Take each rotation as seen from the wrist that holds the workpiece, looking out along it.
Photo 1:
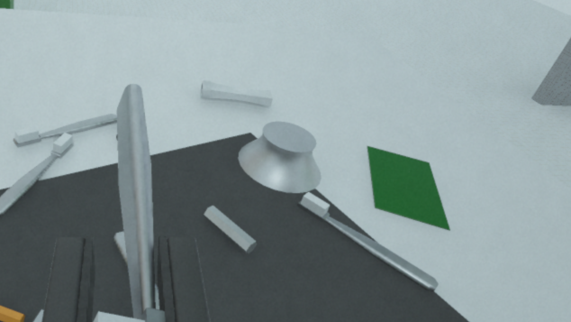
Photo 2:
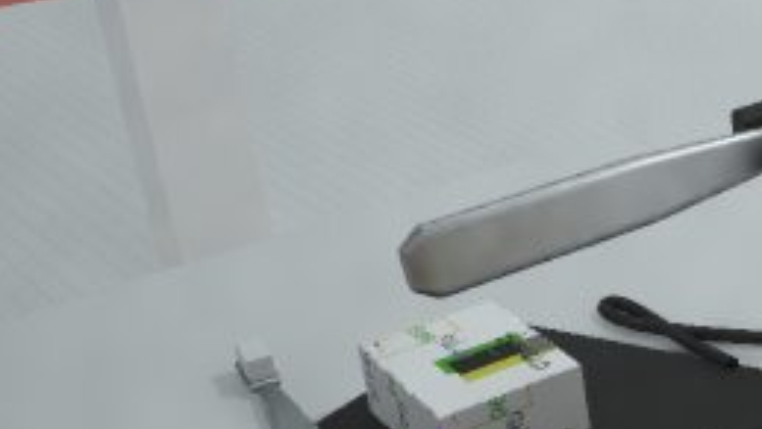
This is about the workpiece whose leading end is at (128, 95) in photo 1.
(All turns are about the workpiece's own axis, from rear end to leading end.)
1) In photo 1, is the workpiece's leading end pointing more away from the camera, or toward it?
away
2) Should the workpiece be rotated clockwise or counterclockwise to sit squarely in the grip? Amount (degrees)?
counterclockwise, 19°
